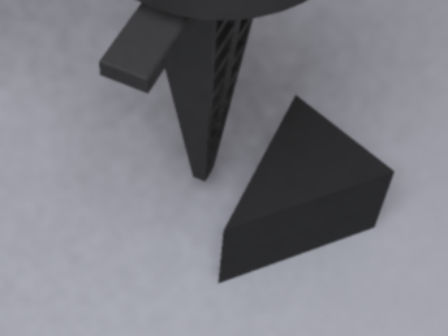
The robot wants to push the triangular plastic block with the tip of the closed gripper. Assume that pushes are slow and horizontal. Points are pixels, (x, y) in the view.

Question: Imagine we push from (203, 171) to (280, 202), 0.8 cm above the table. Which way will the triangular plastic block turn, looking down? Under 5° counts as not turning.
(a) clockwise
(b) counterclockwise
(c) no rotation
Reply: c

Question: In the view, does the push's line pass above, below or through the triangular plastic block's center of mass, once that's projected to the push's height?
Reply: Through it

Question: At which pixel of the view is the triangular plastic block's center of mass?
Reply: (299, 192)
